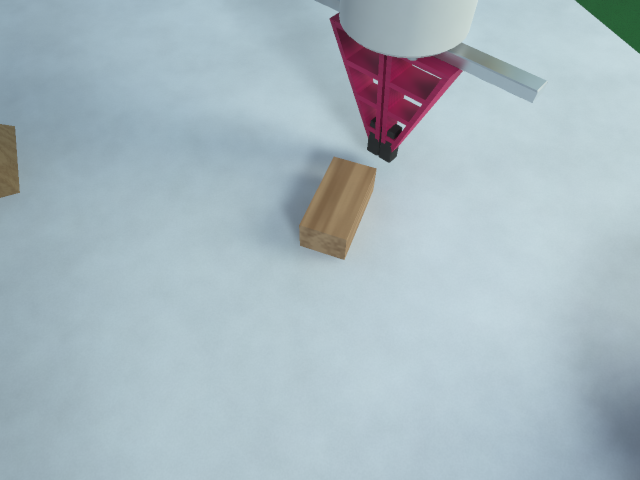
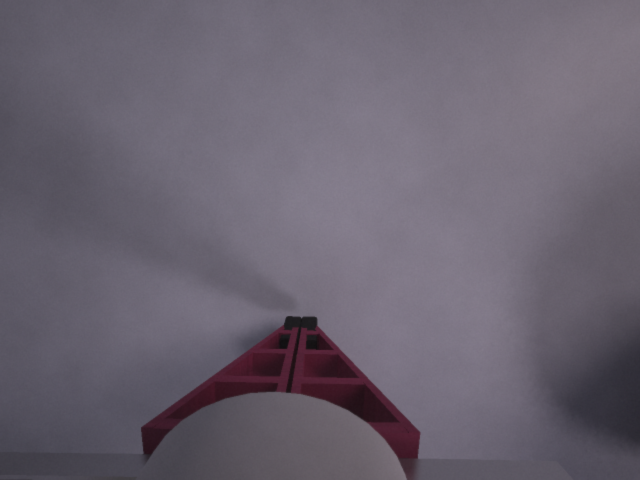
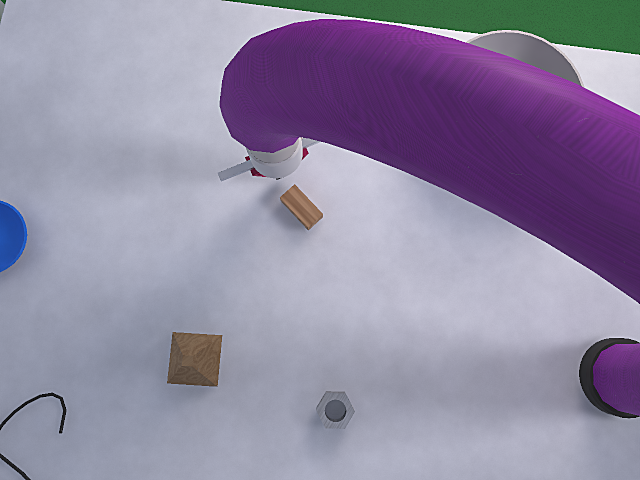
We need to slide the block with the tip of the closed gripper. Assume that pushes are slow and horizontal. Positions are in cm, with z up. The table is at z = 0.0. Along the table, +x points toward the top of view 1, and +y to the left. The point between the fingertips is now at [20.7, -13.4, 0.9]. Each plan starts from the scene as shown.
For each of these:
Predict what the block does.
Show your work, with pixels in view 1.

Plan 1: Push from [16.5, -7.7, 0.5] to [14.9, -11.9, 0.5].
Center of mass: [338, 206]
Path: [281, 211] to [359, 235]
Looking along the push, its line passes 1.2 cm right of the center of mass.
Pushing on the right turns it counterclockwise.
Answer: It slides, and turns counterclockwise by about 60° (seen from above).

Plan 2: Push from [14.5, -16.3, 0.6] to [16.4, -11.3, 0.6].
Center of mass: [338, 206]
Path: [444, 242] to [348, 213]
The line of the push goes through the center of mass.
That leaves almost no lever to turn it.
Answer: It slides along with almost no turn.
